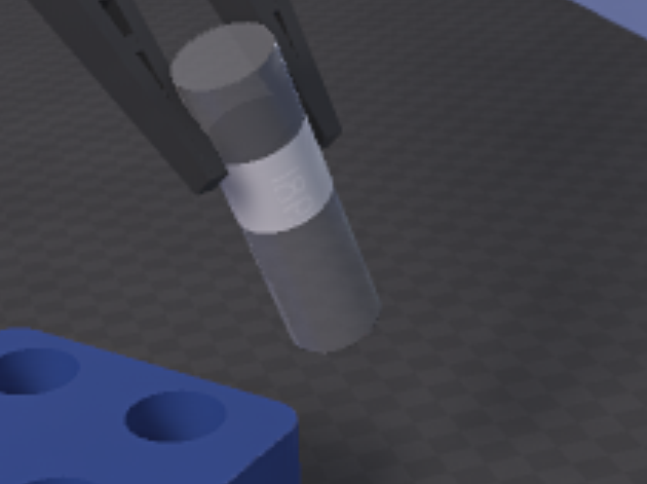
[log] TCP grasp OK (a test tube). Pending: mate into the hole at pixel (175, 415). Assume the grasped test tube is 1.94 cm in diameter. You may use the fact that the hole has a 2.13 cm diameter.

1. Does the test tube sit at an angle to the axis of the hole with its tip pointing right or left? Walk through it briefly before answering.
Tip at (336, 321)
50 mm back along its center line: (253, 127)
If it were straight, that would be at (331, 83)
The difference has a component of 81.4 px left
At about 5.42 px/mm, that's 81.4 / 5.42 = 15.0 mm
Its rear end leans asin(15.0 / 50) = 17° that way, so its tip points right
Final answer: Right

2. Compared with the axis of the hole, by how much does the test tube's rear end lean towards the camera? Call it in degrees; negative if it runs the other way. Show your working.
If it were straight, the test tube would be seen about 63° from end-on
It's seen about 50° from end-on
Its rear end leans 63 - 50 = 13° towards the camera, so its tip points away from the camera
Final answer: 13

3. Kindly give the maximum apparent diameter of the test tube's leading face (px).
86

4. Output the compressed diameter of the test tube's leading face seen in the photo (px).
55

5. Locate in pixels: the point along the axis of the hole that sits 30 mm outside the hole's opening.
(165, 286)

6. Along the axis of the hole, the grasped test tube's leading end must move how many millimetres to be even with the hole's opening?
20.9 mm

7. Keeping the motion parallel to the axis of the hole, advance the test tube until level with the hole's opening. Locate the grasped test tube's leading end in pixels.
(338, 410)
